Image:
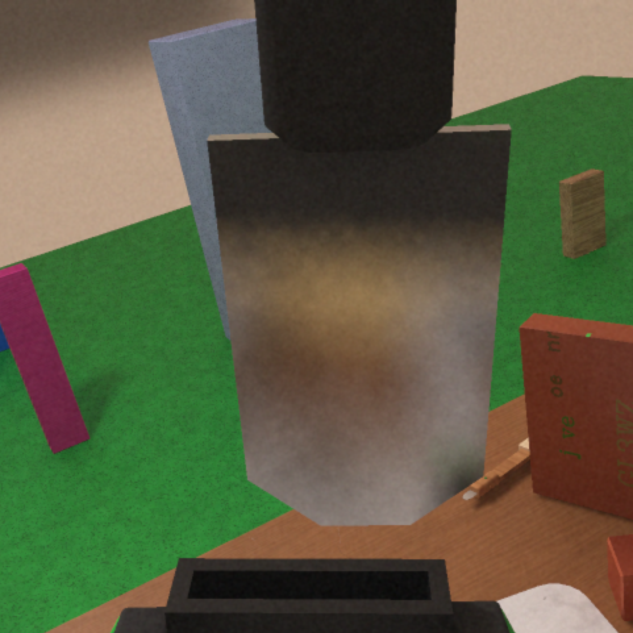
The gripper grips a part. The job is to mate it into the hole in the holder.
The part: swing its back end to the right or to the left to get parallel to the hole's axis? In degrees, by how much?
1 degree right

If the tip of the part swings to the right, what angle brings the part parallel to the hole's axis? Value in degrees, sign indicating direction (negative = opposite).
-1

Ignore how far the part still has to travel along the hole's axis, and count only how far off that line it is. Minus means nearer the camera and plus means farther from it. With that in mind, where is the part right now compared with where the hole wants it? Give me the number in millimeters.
-1 mm

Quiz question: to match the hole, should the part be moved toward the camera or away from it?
Away from it

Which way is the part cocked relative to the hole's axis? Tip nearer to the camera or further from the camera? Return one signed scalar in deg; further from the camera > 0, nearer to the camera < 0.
5

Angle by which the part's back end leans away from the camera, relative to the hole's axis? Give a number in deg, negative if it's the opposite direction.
-5

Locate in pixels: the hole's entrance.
(309, 584)

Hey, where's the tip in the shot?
(365, 523)

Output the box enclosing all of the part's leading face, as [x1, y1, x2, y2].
[321, 520, 410, 525]

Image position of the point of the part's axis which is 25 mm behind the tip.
(362, 352)

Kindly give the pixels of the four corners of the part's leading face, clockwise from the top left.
(321, 521), (410, 520), (410, 524), (321, 525)

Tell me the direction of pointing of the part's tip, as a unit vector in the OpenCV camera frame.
[0.05, 0.83, 0.55]

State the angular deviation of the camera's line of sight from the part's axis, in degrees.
47

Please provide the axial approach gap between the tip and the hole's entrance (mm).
11

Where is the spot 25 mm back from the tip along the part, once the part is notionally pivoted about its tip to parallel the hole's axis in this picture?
(366, 342)

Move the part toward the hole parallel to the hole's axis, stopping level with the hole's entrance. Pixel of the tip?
(365, 591)
